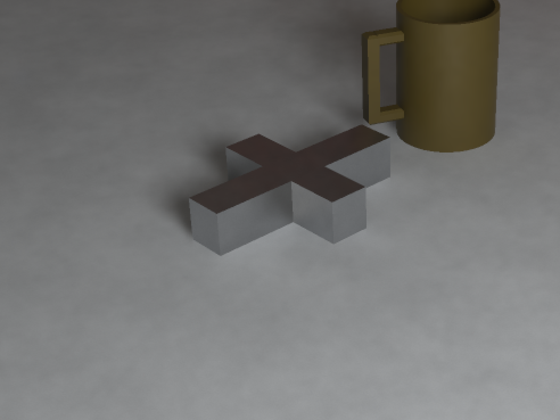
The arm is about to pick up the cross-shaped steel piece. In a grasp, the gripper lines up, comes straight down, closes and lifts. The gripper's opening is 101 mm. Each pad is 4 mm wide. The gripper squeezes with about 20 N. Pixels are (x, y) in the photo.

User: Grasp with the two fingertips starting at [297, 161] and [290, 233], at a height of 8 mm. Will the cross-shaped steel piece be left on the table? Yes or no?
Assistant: No
